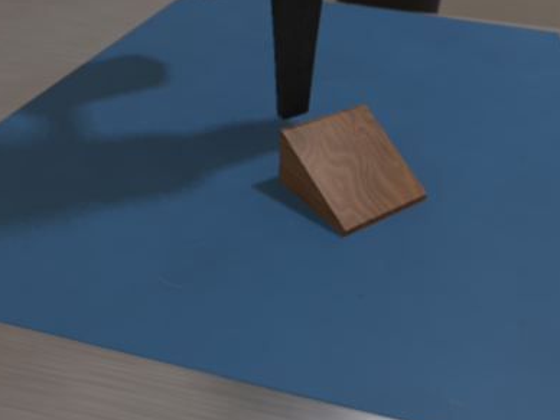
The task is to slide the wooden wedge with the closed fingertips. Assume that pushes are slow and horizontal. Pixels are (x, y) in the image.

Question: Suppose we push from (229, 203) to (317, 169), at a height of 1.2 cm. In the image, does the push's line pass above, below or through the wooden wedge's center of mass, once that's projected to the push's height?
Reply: Through it

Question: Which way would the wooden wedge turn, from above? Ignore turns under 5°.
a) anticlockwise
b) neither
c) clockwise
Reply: b
